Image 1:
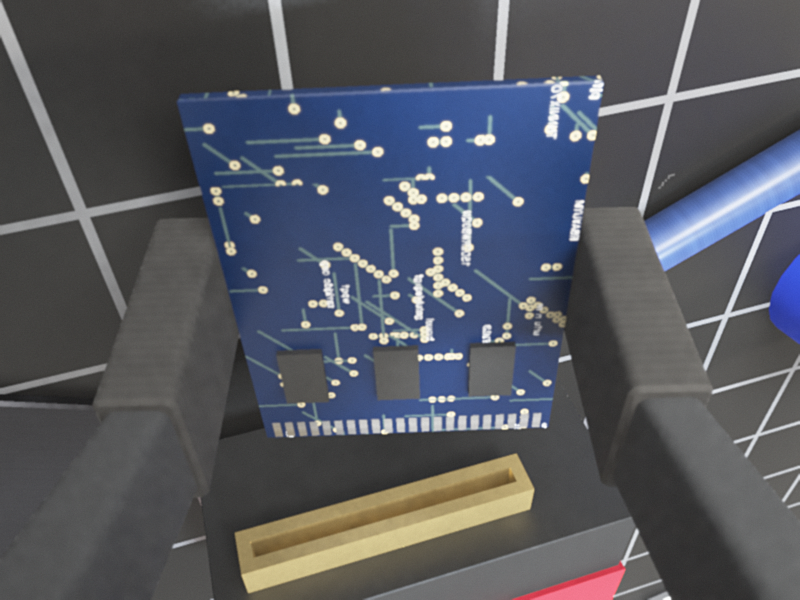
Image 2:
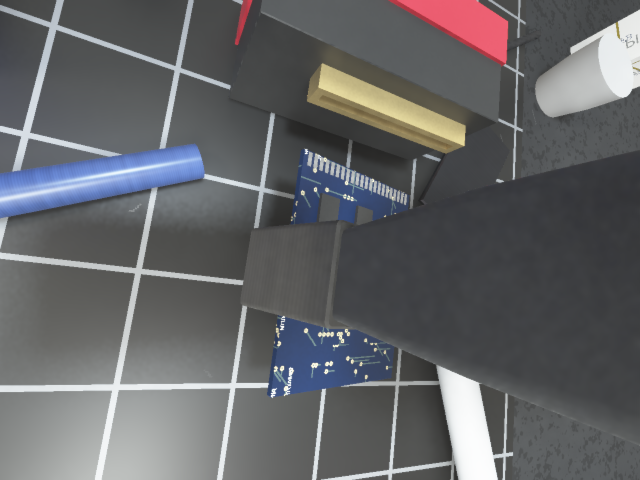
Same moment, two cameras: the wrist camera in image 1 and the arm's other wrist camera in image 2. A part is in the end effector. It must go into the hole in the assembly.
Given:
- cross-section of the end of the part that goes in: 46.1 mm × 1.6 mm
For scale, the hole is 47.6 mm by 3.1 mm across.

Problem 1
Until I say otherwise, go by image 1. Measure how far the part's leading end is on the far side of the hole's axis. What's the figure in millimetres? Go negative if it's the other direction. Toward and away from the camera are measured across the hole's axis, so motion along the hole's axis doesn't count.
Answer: 6
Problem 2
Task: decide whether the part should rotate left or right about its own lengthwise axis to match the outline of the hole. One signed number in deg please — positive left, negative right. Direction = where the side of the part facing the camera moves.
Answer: -16
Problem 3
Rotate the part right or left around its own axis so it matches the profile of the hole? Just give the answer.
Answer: Right
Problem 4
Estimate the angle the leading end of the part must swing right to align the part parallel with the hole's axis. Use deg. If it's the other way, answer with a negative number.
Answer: -1
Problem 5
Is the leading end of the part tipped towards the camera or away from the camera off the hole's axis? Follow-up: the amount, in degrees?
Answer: Towards, 2°
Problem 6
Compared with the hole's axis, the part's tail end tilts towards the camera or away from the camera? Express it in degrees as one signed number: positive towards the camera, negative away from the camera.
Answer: -2
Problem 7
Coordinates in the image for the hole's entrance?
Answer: (387, 510)
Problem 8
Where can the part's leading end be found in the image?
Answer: (407, 429)
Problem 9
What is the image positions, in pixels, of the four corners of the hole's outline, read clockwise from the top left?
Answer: (250, 541), (509, 467), (516, 481), (253, 557)
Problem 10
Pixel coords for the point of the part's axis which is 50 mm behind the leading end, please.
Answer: (393, 172)
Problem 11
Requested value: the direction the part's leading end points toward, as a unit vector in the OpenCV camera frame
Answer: [0.04, 0.73, 0.68]
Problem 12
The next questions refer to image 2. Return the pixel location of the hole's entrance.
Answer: (391, 125)
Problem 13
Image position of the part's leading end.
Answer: (362, 175)
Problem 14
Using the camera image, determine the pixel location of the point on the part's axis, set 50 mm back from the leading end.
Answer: (343, 345)
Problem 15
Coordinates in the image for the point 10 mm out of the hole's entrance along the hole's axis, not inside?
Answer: (388, 156)
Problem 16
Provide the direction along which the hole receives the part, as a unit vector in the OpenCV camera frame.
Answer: [0.13, -0.98, 0.15]
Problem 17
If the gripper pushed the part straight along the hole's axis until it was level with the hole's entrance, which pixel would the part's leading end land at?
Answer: (368, 125)
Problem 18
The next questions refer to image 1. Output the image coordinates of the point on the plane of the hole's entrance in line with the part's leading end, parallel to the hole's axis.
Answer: (408, 481)
